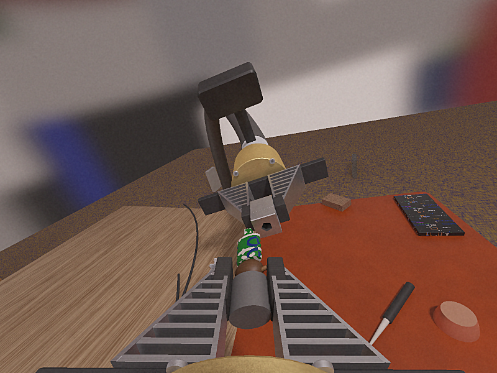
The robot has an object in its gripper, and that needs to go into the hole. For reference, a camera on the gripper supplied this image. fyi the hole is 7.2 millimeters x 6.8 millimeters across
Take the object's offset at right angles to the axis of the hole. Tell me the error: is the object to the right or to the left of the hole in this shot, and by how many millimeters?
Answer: To the left, 12 millimeters

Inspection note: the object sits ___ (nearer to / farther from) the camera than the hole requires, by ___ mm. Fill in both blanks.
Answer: Farther from, 3 mm

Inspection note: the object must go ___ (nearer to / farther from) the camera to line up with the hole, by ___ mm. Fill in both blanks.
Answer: Nearer to, 3 mm
